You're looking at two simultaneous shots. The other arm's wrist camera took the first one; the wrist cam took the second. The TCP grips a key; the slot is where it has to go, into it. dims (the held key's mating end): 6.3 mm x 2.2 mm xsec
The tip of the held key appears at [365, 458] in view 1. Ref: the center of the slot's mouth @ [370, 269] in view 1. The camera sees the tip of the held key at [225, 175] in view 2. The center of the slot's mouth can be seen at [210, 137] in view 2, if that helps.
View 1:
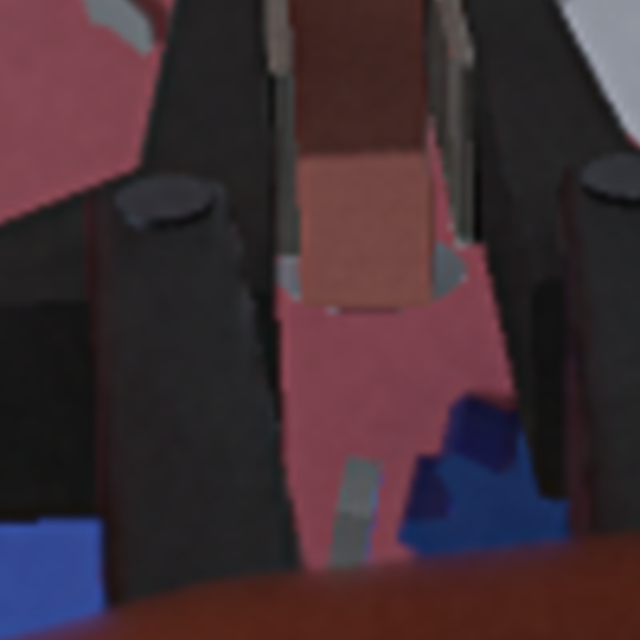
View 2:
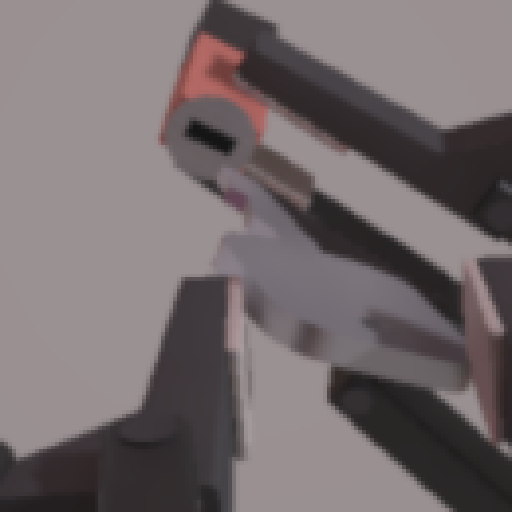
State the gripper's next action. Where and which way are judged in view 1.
Swing the key's back end 11 degrees right and 19 degrees to the far side, pivoting on its tip. Twist it 3 degrees clockwise, as seen from its back end. Move the key 1 mm right and 3 mm to the far side. Then guide it straight in.

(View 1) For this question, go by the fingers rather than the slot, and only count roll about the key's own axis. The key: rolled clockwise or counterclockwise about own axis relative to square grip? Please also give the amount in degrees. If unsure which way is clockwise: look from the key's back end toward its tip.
clockwise, 28 degrees
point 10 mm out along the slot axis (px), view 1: [375, 410]
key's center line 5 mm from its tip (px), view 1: [353, 536]
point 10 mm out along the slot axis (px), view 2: [204, 164]
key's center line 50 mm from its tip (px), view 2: [380, 350]
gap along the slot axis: 12 mm
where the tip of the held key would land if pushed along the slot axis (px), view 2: [231, 143]
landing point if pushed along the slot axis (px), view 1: [358, 288]

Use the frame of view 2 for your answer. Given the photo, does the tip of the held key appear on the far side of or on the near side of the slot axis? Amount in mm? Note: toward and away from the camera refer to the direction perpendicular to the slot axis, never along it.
0 mm
